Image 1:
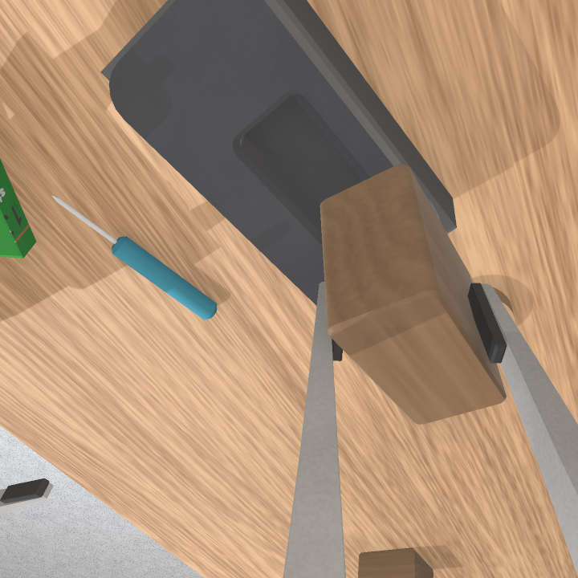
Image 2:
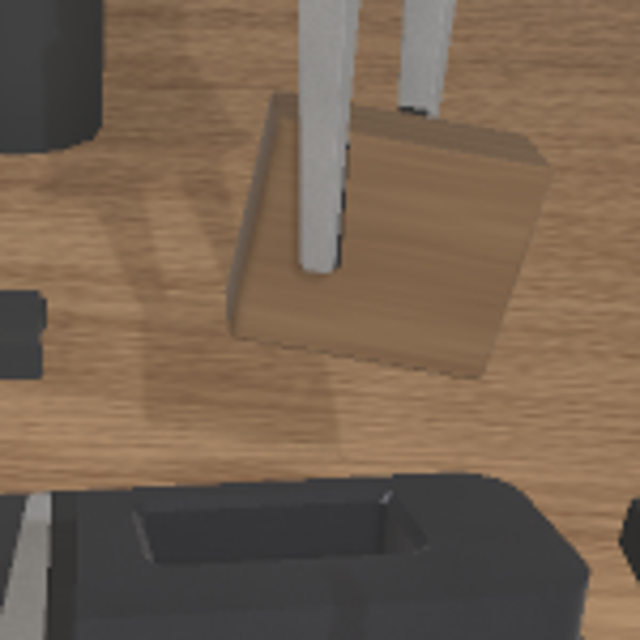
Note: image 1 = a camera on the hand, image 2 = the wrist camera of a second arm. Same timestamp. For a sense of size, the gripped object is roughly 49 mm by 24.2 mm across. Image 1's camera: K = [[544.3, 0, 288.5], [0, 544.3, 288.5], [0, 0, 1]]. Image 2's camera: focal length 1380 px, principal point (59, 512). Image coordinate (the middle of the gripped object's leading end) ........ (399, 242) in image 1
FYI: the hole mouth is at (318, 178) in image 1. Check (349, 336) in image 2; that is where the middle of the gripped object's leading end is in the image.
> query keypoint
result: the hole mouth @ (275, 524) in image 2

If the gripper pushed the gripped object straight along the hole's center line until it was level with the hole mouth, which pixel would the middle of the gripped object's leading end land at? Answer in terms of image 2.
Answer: (338, 489)
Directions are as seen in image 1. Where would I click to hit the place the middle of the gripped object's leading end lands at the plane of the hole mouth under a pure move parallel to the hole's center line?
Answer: (385, 187)
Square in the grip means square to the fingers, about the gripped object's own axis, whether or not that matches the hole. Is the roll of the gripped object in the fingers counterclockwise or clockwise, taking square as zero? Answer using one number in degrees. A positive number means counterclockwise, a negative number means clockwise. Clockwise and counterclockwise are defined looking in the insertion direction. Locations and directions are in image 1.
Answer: 32
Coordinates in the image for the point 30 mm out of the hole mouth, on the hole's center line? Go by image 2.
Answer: (283, 378)
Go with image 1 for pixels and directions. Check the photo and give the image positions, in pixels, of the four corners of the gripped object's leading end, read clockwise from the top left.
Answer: (320, 202), (403, 162), (469, 277), (396, 304)
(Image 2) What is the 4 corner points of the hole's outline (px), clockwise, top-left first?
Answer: (139, 503), (383, 491), (422, 547), (156, 561)
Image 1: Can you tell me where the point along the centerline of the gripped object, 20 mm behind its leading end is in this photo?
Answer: (410, 298)
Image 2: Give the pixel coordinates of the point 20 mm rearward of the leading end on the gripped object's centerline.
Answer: (377, 238)
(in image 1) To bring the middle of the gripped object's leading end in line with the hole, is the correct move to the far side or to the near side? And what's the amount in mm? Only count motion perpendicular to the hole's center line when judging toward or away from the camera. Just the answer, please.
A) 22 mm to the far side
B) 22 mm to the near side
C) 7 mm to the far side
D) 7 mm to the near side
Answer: D
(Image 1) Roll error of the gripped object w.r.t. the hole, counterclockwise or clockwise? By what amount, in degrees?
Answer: Clockwise, 8 deg
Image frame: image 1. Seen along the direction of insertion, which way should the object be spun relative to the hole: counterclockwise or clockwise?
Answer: It should be spun counterclockwise.
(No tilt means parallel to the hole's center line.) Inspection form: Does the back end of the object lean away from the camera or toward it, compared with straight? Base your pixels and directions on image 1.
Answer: The back end leans 11° away from the camera.
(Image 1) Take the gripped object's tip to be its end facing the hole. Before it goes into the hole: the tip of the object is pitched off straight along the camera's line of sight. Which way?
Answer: Toward the lens
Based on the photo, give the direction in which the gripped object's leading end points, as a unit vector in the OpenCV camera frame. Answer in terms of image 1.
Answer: [0.00, -0.75, 0.66]
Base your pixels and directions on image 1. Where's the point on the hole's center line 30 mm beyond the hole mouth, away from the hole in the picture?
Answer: (319, 227)
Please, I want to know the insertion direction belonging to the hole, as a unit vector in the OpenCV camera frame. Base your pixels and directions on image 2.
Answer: [0.02, 0.90, 0.43]
